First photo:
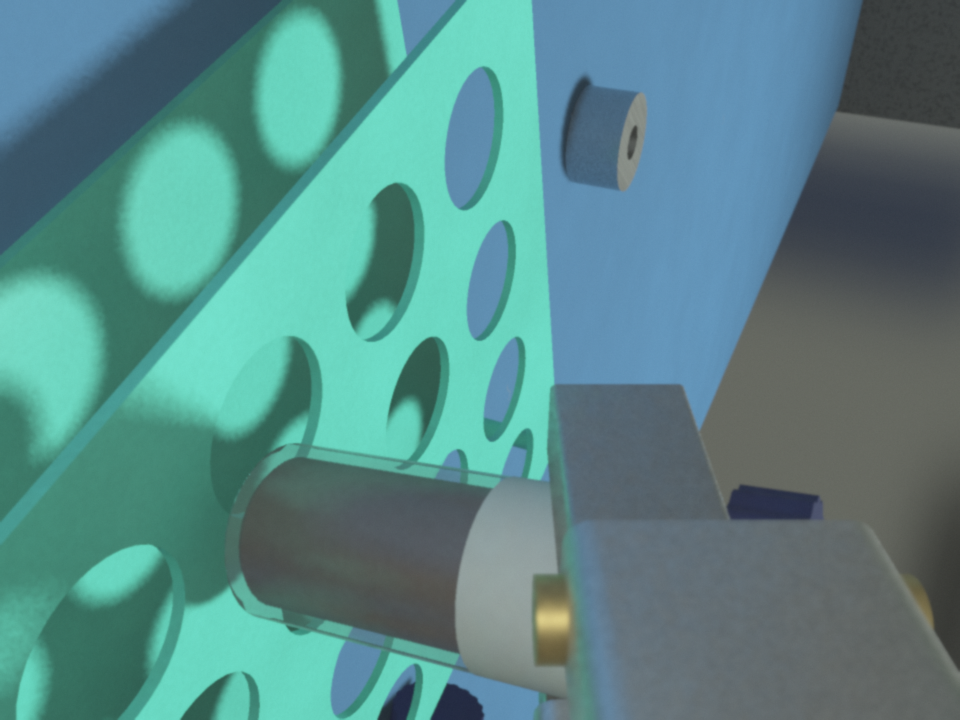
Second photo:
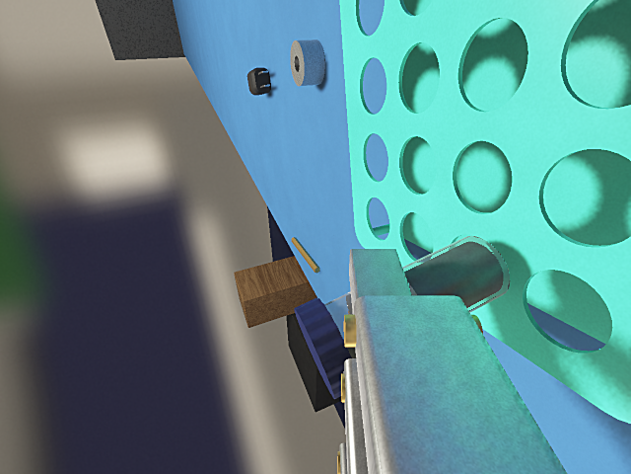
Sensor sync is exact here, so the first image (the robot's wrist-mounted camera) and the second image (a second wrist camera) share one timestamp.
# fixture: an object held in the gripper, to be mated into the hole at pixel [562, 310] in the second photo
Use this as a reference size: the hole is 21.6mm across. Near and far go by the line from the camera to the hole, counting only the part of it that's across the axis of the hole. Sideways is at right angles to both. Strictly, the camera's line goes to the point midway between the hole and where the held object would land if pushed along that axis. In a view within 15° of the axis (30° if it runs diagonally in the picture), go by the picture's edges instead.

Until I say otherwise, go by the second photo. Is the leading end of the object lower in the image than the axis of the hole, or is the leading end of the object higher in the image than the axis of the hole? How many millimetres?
Higher, 18.4 mm

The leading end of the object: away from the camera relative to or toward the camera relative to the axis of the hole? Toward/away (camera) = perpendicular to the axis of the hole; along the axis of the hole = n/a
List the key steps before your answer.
The second photo: tip at [484, 264], hole at [562, 310]
The first photo: tip at [277, 528], hole at [109, 653]
Let g be the gap along the axis, d the offset away from the second photo's camera, and s the offset downward in the second photo
s ≈ -18.4 mm
In the second photo it looks 8.9 mm out along the axis: 0.66 g + 0.75 d + 0.1 s = 8.9
In the first photo it looks 9.5 mm out along the axis: 0.83 g - 0.3 d - 0.47 s = 9.5
Solving: g = 4.7 mm, d = 10.2 mm
So: Away

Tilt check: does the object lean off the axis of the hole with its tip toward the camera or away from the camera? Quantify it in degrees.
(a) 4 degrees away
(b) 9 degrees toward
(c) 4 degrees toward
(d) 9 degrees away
b
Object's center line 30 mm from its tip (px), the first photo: [524, 579]
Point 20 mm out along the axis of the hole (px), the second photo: [504, 337]
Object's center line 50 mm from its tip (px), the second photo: [334, 341]
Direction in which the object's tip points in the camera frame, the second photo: [0.90, -0.38, 0.23]
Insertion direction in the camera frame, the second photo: [0.91, -0.24, 0.33]
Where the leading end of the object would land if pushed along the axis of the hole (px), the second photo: [496, 260]
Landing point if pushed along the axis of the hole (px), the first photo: [242, 516]

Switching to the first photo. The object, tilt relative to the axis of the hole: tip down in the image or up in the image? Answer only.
Down

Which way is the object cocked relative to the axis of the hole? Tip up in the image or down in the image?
Down
